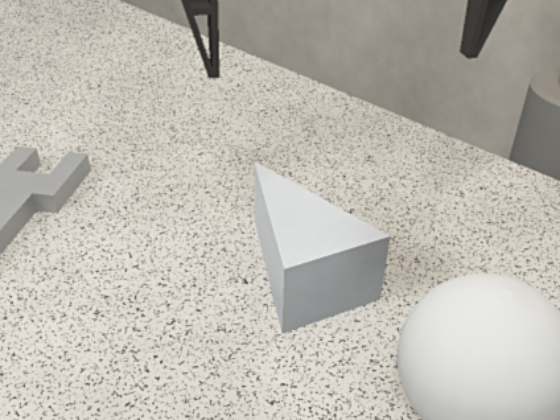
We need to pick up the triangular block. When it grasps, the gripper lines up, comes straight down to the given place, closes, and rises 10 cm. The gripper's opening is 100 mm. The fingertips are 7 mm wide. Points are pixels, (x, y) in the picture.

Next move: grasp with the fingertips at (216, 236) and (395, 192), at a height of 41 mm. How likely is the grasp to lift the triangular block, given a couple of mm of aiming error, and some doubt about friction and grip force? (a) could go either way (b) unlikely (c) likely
a
